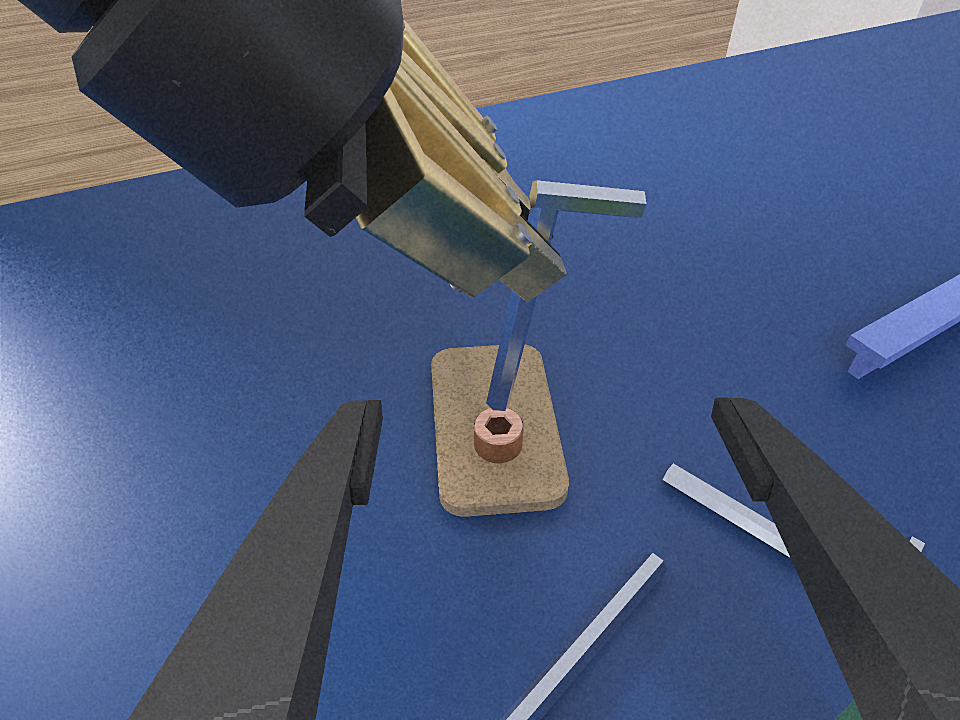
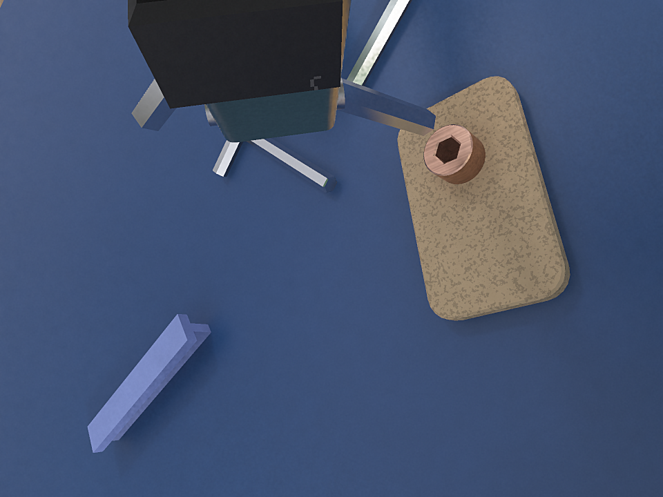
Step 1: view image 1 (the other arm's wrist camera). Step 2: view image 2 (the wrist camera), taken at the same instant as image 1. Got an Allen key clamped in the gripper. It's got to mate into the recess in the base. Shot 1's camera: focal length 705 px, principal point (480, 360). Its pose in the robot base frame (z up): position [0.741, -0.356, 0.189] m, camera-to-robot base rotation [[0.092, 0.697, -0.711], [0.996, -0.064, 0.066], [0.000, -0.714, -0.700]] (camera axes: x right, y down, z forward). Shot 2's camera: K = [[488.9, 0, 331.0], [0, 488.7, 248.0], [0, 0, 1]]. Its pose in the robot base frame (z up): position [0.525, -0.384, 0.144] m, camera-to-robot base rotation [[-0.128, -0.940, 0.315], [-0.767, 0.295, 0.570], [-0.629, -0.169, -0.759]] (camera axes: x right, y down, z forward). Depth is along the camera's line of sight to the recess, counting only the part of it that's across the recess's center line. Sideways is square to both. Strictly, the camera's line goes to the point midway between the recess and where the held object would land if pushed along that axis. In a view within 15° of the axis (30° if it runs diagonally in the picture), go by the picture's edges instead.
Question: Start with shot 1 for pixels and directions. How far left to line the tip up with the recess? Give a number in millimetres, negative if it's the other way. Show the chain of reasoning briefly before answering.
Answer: Tip at (497, 404), recess at (498, 424)
Gap along the axis ≈ 13.2 mm
Pushed straight in, it lands at (496, 432)
Its miss has a component of 1.8 px left
Scale that way ≈ 3.13 px/mm
Offset = 1.8 / 3.13 = 0.6 mm
Answer: -0.6
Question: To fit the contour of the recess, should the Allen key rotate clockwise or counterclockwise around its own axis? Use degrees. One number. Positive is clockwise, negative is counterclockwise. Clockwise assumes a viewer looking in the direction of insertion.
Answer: 2
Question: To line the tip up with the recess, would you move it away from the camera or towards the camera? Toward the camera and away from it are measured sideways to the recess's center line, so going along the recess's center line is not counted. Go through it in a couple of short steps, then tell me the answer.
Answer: Shot 1: tip at (497, 404), recess at (498, 424)
Shot 2: tip at (426, 123), recess at (446, 149)
Let g be the gap along the axis, d the offset away from shot 1's camera, and s the offset to the right in shot 1
s ≈ -0.6 mm
In shot 1 it looks 6.1 mm out along the axis: 0.65 g + 0.76 d = 6.1
In shot 2 it looks 9.0 mm out along the axis: 0.55 g - 0.62 d + 0.56 s = 9.0
Solving: g = 13.2 mm, d = -3.3 mm
Answer: away
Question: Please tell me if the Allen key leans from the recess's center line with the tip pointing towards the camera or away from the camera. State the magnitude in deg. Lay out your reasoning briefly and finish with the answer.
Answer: Tip at (497, 404)
50 mm back along its center line: (531, 263)
If it were straight, that would be at (500, 273)
The difference has a component of 13.4 px away from the camera
At about 2.35 px/mm, that's 13.4 / 2.35 = 5.7 mm
Its back end leans asin(5.7 / 50) = 7° that way, so its tip points towards the camera
Answer: 7 deg towards
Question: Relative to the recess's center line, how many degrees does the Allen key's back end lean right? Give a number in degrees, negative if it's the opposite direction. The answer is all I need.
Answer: 9
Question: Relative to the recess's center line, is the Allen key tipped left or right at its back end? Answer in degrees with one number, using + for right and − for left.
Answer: 9
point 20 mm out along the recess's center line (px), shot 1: (500, 381)
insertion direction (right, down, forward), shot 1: [0.00, 0.71, 0.70]
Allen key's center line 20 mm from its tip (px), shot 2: (378, 107)
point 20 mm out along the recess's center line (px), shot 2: (413, 125)
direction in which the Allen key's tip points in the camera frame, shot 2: [0.74, 0.03, 0.68]
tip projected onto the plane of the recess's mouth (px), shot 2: (447, 139)
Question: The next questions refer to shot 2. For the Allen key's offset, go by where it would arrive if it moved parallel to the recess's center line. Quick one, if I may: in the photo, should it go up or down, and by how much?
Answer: Down, 2.6 mm
